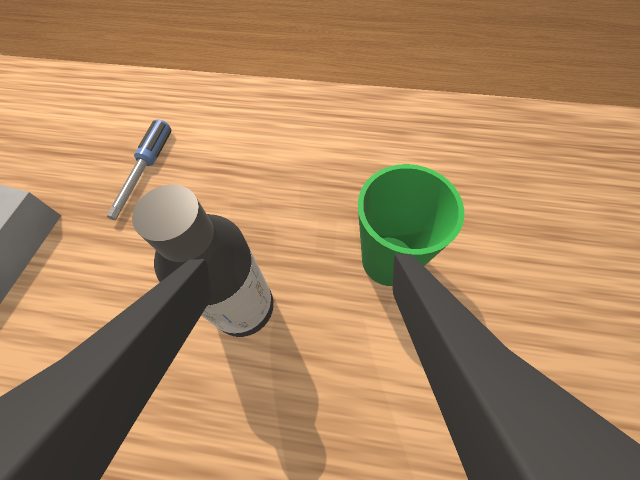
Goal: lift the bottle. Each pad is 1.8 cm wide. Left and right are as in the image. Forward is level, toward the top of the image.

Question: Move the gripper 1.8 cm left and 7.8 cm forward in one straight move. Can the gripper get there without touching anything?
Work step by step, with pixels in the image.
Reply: Path of the gripper's tip: (300, 276) to (268, 129)
Height above the table: 14.3 cm to 14.3 cm
After 1.9 cm, a finger hits the bottle at (191, 224).
Answer: No.

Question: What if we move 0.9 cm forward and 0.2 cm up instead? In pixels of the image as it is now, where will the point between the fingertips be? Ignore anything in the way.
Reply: (301, 253)

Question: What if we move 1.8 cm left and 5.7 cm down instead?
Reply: (276, 312)

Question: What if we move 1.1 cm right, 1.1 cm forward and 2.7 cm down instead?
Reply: (328, 273)

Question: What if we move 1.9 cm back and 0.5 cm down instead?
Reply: (300, 326)

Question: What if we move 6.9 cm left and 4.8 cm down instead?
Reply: (176, 309)

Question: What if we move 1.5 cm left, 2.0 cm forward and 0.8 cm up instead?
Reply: (263, 223)

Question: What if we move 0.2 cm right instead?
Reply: (306, 275)

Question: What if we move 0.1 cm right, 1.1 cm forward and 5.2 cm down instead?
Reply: (311, 289)
